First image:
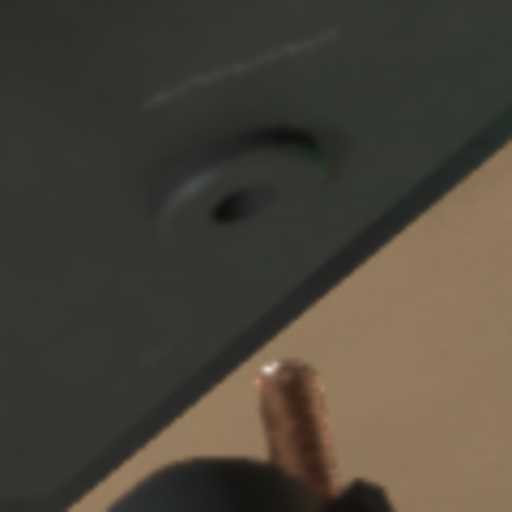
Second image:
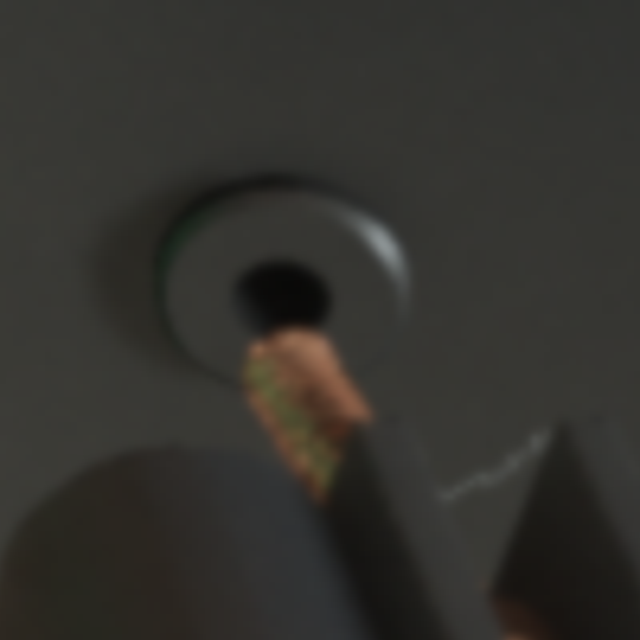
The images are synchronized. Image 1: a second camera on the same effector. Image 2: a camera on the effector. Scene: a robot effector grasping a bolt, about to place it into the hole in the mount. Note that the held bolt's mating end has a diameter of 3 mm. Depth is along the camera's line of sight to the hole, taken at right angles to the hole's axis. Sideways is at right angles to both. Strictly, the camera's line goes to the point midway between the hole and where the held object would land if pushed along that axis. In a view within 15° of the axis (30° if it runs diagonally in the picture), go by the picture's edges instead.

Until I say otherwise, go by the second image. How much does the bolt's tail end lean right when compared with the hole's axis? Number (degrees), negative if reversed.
18
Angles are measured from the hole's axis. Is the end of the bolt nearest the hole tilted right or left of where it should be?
left
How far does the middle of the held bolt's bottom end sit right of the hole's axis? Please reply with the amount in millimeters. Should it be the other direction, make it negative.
0.1
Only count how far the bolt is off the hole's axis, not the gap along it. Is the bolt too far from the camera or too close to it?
Too close to the camera, by 2.5 mm.
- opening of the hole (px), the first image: (244, 203)
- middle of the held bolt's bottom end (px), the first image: (285, 377)
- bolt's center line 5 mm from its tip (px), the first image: (303, 465)
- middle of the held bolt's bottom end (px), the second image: (286, 368)
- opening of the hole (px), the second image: (281, 300)
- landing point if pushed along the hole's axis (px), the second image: (284, 237)
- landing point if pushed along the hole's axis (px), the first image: (214, 233)
